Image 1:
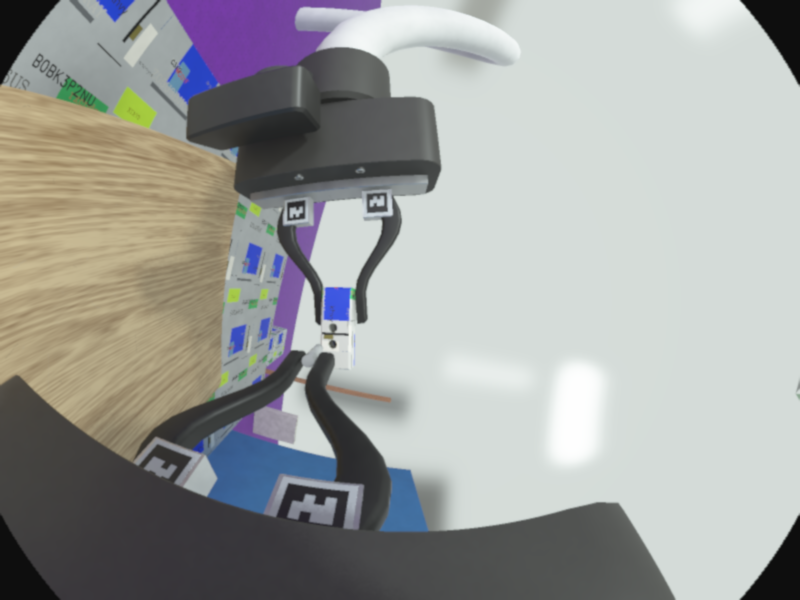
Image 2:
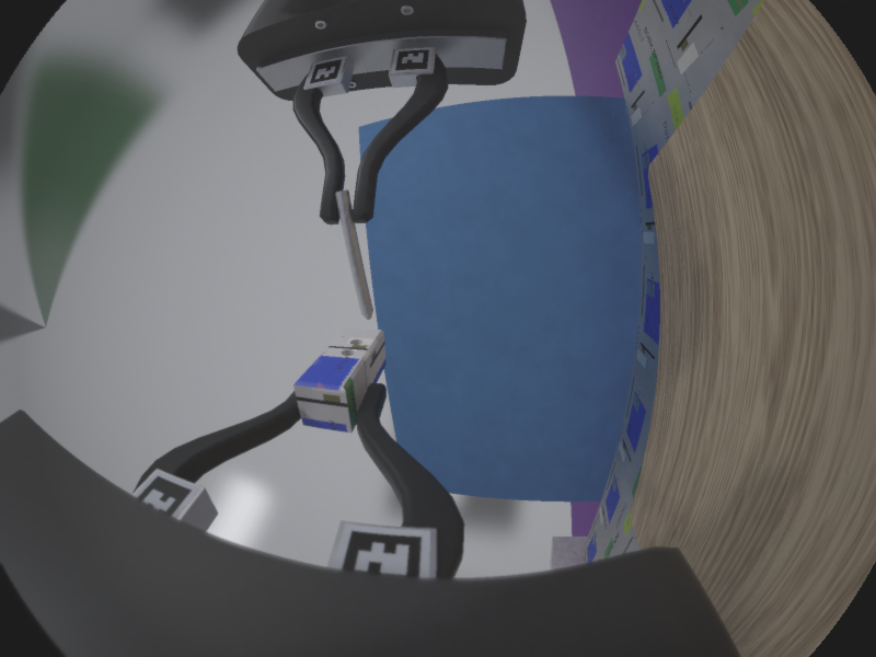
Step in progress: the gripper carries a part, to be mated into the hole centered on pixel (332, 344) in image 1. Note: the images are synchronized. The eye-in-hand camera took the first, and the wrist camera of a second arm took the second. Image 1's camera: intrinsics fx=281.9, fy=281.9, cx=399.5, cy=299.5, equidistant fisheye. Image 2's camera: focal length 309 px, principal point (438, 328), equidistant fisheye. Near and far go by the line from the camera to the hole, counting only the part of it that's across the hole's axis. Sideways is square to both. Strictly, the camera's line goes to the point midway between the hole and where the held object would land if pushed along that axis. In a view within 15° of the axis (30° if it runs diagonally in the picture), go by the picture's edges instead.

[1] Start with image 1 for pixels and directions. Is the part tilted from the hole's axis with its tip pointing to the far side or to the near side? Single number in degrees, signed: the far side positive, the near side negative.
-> +10
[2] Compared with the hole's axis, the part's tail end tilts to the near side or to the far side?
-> Near side
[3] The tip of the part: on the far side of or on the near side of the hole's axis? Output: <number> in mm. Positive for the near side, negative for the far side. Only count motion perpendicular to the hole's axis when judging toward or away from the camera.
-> -4.8
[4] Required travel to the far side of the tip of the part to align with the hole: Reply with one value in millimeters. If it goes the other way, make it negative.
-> -4.8
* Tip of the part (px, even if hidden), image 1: (319, 347)
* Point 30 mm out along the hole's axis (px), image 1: (317, 351)
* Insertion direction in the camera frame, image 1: [-0.01, 0.05, 1.00]
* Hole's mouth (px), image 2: (357, 341)
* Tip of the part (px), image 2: (368, 318)
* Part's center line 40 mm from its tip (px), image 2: (344, 205)
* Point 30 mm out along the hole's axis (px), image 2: (351, 259)
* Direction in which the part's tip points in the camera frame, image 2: [0.16, 0.92, 0.36]
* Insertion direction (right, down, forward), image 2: [-0.02, 0.93, 0.36]
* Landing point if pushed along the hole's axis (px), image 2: (370, 341)
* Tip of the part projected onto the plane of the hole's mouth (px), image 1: (323, 345)
